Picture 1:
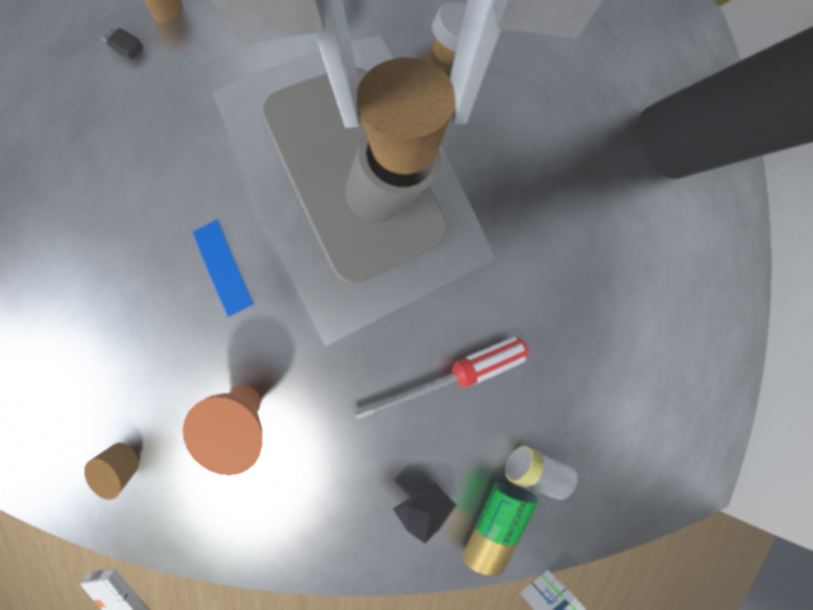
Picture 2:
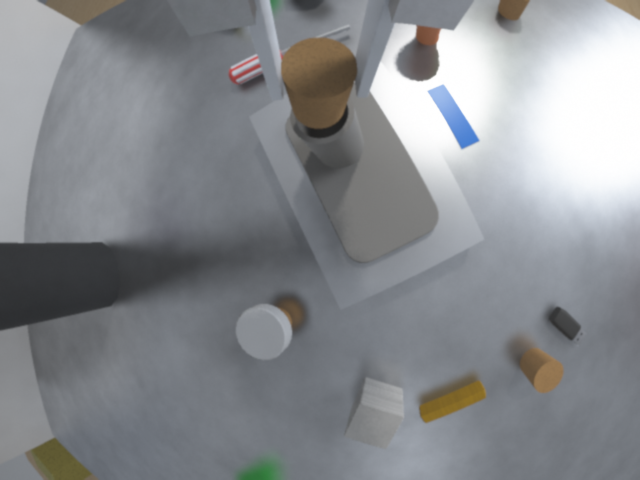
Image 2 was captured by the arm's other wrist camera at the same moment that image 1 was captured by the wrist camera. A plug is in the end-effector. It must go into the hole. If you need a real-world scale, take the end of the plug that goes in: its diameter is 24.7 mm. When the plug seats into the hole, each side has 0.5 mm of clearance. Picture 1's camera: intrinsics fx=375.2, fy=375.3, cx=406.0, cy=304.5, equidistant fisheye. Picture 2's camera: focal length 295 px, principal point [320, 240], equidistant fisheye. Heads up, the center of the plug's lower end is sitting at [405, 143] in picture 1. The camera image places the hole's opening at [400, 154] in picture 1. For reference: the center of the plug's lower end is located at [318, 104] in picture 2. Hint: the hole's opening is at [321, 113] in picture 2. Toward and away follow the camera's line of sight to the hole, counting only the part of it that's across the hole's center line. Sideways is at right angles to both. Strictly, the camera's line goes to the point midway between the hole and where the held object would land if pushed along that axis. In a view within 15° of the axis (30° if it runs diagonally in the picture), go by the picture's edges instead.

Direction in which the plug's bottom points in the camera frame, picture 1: [-0.01, -0.01, 1.00]
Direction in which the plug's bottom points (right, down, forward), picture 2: [-0.01, -0.01, 1.00]
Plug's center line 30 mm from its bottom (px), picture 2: [319, 69]
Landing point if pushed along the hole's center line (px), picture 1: [398, 153]
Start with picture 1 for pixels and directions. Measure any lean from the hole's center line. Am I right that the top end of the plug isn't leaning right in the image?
Yes
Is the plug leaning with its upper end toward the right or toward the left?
Its upper end is leaning toward the left.
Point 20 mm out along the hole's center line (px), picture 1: [415, 132]
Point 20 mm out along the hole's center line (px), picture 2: [310, 94]
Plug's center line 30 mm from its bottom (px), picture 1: [405, 99]
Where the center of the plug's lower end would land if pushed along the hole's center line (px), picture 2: [323, 113]
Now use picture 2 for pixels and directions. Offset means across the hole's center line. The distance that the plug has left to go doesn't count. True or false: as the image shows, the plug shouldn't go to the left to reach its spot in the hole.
False
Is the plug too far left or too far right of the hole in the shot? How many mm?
Right, 1 mm
